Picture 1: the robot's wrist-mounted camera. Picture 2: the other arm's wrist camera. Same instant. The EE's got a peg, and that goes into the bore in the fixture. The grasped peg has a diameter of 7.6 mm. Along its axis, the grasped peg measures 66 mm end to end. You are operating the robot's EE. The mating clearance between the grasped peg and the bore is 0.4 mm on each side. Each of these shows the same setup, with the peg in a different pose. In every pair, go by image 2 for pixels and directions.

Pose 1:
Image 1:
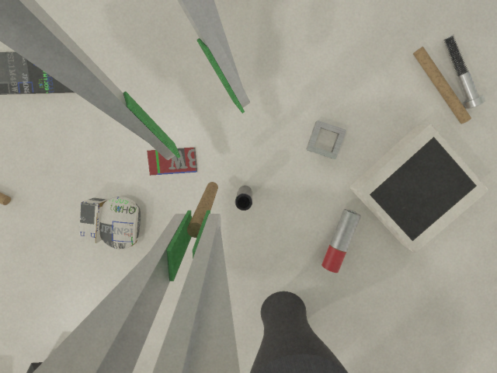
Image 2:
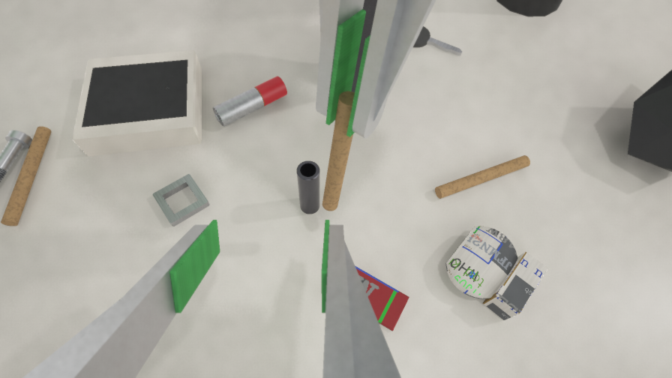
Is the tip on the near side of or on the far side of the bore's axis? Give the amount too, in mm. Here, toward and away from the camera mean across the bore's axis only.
20.6 mm to the near side
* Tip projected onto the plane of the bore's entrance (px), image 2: (329, 205)

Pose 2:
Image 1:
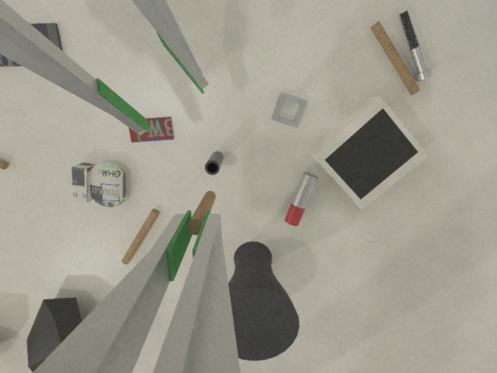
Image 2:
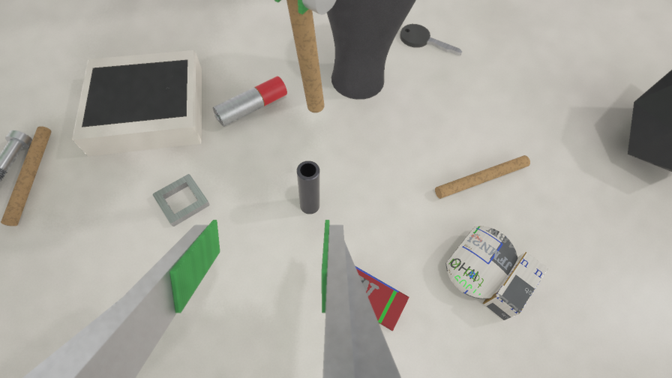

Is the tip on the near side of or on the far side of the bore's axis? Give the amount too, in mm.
10.2 mm to the far side
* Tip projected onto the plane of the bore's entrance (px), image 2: (316, 153)

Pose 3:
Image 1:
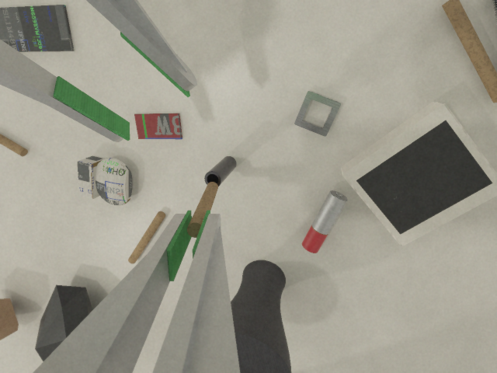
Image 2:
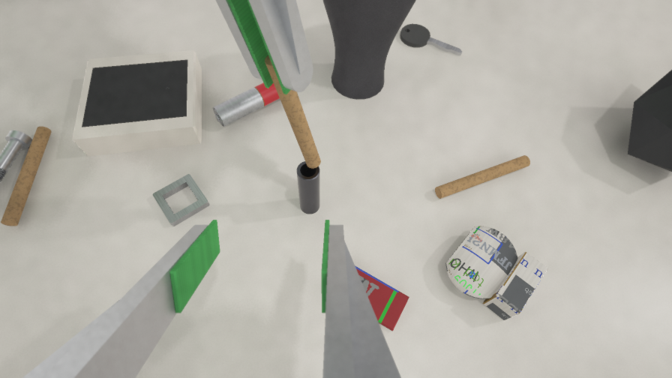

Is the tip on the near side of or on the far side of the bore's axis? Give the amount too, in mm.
4.0 mm to the far side
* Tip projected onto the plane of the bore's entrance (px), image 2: (313, 163)

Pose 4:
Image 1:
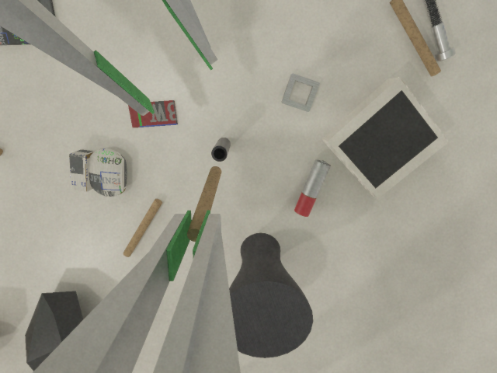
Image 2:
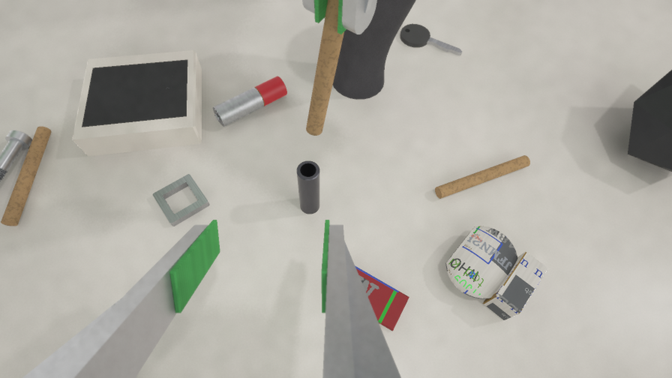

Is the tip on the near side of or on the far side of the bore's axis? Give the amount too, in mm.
4.7 mm to the far side
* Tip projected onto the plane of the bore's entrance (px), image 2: (314, 162)

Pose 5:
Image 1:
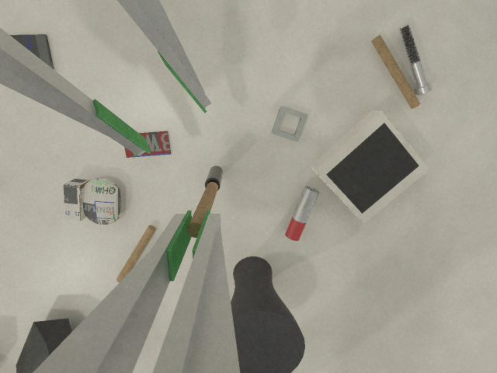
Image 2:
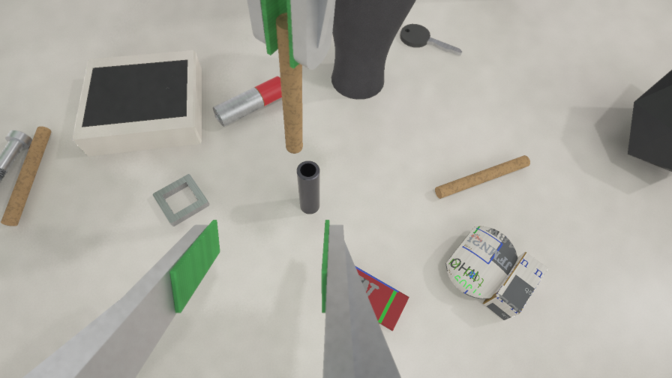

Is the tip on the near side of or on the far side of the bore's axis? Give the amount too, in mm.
3.3 mm to the near side
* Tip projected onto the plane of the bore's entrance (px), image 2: (297, 176)
